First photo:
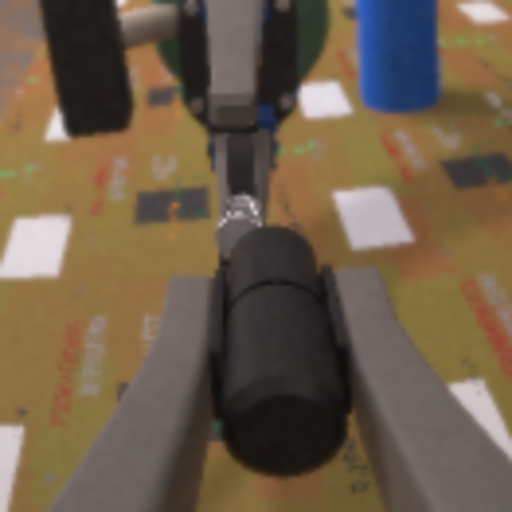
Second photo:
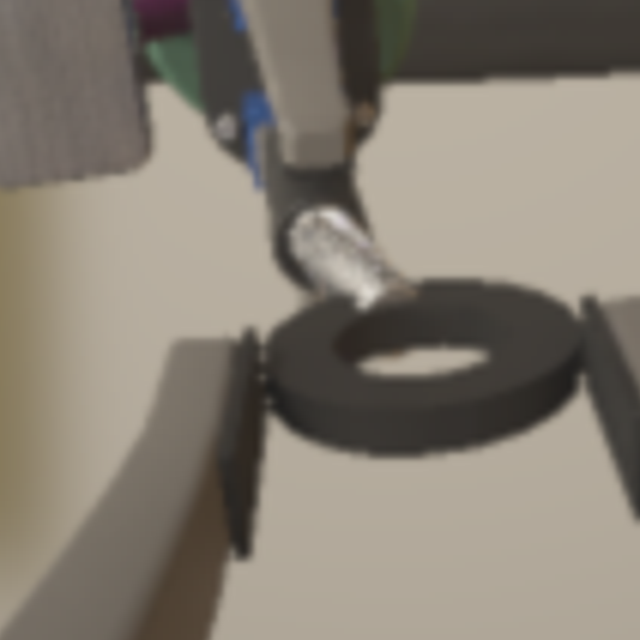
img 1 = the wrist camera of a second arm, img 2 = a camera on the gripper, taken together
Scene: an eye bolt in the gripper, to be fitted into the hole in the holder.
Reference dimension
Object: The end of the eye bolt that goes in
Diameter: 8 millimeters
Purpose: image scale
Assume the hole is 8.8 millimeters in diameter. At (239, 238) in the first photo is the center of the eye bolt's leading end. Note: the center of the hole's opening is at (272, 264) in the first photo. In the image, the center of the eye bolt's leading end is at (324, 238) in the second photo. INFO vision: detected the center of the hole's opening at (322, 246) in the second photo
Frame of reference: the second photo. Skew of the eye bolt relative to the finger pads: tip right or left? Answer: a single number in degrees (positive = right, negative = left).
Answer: -15
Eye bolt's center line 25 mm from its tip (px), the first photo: (242, 214)
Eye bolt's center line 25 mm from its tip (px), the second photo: (384, 313)
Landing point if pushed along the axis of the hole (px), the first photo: (238, 265)
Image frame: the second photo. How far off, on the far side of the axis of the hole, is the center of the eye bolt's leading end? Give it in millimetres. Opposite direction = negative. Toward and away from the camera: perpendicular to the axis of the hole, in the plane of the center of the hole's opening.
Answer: -5
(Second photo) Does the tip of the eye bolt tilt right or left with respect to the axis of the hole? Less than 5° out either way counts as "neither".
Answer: Left
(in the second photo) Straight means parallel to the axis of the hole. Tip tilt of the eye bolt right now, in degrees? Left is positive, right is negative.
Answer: +10°
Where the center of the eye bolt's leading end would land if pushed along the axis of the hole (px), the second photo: (318, 209)
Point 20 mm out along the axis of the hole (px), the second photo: (335, 305)
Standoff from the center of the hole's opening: 11 mm
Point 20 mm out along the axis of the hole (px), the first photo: (269, 220)
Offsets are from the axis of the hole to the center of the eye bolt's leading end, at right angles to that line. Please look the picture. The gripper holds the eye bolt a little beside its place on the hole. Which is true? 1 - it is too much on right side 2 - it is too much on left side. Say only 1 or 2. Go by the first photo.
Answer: 2
